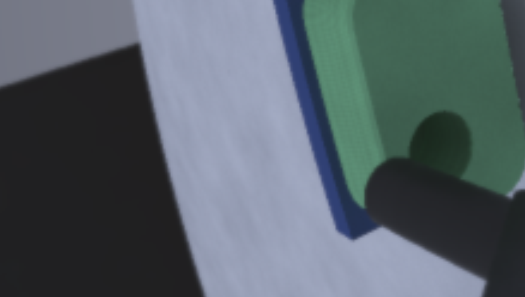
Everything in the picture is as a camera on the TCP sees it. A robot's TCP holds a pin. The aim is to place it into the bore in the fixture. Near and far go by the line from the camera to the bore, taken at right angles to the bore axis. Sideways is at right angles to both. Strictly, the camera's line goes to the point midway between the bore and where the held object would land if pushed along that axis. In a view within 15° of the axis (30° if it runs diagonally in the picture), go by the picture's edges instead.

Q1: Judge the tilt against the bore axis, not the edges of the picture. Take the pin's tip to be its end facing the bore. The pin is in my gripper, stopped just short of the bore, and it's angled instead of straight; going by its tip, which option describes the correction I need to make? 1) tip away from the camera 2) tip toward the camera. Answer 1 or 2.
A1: 1
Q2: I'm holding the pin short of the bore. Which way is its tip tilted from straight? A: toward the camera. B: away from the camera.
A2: A
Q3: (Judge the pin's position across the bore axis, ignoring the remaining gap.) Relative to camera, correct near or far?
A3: Far
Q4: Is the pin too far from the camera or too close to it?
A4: Too close to the camera, by 11.7 mm.
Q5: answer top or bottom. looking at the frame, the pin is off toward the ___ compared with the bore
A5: bottom
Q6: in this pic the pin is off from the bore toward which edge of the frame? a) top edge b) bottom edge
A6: b
